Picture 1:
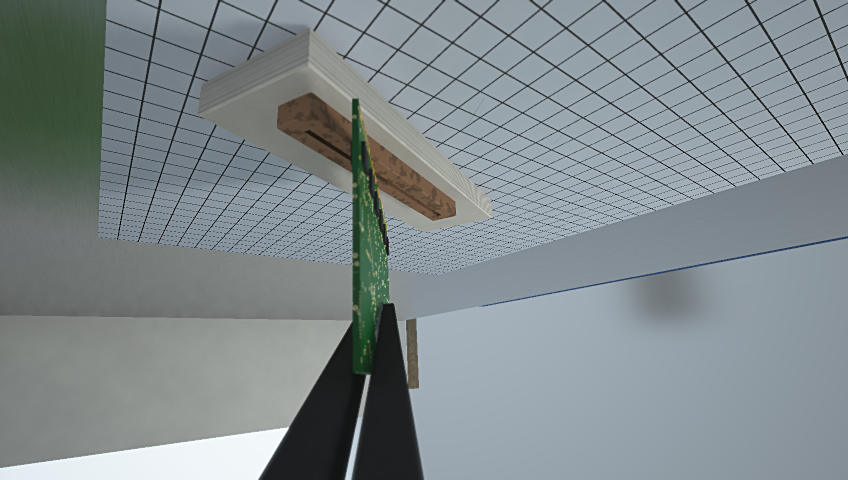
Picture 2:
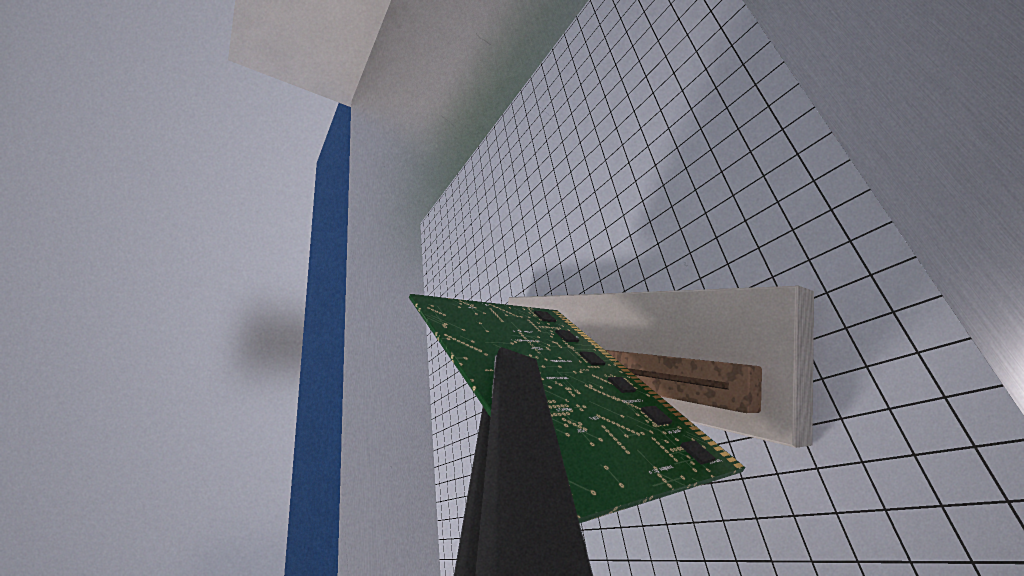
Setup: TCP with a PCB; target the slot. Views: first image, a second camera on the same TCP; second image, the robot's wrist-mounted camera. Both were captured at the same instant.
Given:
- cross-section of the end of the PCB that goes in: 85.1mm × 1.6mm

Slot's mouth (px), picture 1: (389, 183)
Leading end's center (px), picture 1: (374, 178)
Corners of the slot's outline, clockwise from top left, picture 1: (308, 134), (313, 132), (439, 214), (436, 214)
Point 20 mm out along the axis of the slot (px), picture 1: (390, 234)
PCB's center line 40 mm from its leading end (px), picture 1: (377, 292)
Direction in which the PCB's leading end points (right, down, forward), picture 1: [-0.07, -0.94, 0.34]
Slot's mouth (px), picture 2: (611, 368)
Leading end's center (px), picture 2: (629, 373)
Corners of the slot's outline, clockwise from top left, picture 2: (539, 355), (722, 381), (722, 388), (539, 360)
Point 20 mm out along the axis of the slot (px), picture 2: (570, 365)
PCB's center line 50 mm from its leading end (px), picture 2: (512, 374)
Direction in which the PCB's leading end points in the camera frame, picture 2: [0.79, 0.12, 0.60]
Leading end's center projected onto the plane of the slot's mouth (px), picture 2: (634, 373)
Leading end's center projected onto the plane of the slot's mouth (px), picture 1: (374, 172)
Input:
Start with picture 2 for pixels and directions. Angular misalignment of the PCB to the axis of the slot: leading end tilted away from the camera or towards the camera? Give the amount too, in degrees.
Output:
Away, 2 degrees
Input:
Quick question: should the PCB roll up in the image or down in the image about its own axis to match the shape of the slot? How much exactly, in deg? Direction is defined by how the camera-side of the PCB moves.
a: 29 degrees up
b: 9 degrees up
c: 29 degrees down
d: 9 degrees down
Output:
a
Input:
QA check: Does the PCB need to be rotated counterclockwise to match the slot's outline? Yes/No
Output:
Yes
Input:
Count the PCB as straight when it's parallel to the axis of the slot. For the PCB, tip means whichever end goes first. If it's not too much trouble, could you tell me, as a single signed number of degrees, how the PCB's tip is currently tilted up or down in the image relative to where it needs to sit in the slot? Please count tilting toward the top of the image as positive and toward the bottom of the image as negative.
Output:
+2°
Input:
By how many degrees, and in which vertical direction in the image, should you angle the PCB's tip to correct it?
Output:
2° down
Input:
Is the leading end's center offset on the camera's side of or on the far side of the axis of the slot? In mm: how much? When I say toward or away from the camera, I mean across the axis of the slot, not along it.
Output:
Camera's side, 10 mm
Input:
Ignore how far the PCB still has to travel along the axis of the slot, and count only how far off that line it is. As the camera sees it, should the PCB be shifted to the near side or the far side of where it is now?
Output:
the far side
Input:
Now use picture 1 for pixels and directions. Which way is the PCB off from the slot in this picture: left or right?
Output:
left
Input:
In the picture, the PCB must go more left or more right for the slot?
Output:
More right
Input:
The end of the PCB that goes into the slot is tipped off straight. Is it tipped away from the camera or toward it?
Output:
away
